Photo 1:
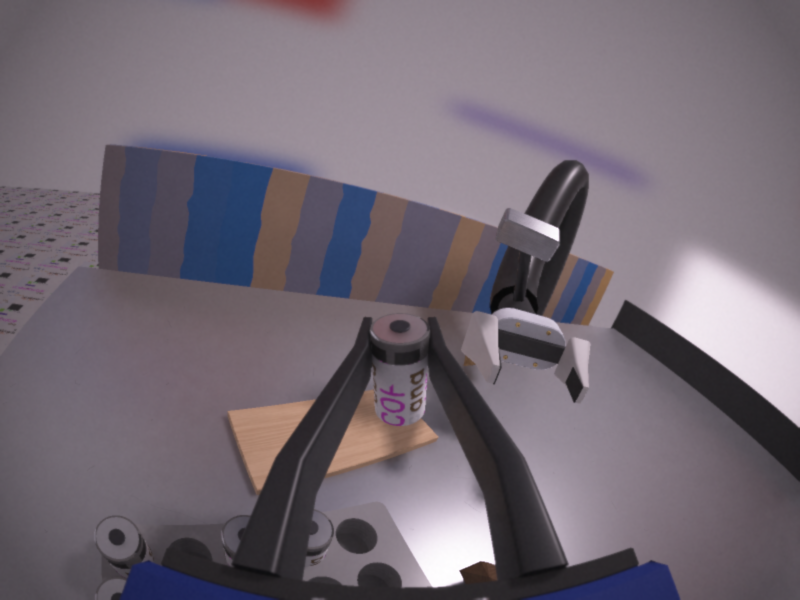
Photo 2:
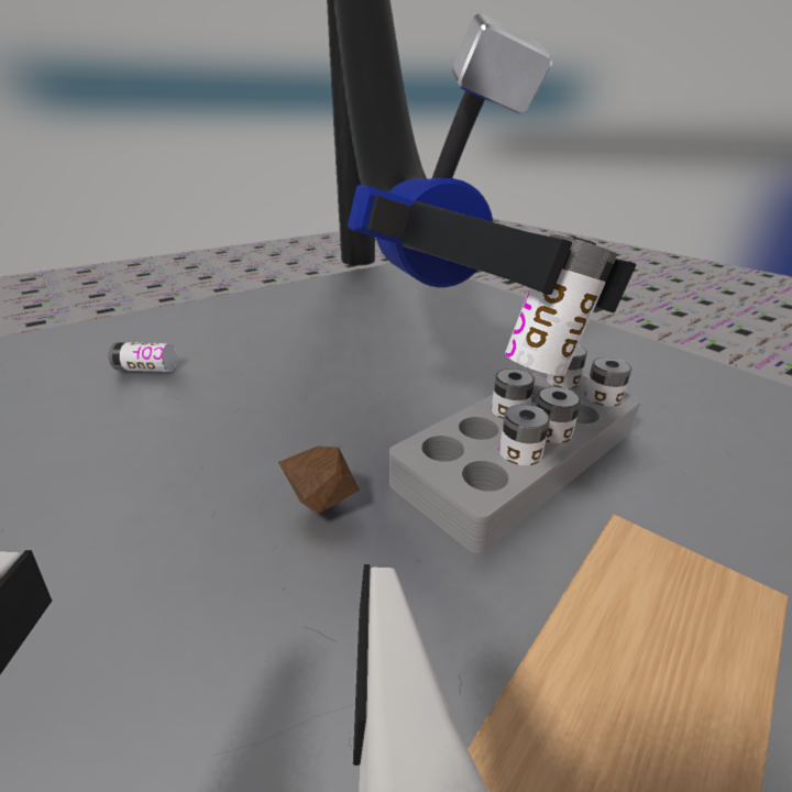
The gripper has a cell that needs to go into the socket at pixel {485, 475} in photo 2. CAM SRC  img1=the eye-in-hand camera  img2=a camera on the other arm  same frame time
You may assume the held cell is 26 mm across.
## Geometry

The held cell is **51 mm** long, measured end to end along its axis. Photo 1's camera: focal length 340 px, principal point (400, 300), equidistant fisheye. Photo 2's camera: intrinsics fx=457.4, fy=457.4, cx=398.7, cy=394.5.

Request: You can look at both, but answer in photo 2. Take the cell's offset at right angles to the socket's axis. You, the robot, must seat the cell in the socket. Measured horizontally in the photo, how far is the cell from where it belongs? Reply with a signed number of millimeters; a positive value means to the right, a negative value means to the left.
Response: +15.1 mm
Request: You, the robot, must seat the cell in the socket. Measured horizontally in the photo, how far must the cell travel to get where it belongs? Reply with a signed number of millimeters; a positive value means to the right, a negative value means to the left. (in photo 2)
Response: -15.1 mm
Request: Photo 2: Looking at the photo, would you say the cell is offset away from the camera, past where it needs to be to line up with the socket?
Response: No
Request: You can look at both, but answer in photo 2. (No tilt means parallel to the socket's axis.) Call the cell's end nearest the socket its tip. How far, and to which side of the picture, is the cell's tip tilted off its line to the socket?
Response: 12° to the left
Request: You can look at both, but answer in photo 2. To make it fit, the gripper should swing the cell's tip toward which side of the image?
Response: Right
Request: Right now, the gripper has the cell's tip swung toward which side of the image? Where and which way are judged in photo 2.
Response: Left
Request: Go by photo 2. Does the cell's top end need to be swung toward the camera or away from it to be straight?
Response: The top end needs to be swung toward the camera.
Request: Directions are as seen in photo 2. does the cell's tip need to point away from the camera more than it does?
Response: yes
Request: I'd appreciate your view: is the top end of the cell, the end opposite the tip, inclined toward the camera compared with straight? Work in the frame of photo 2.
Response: No
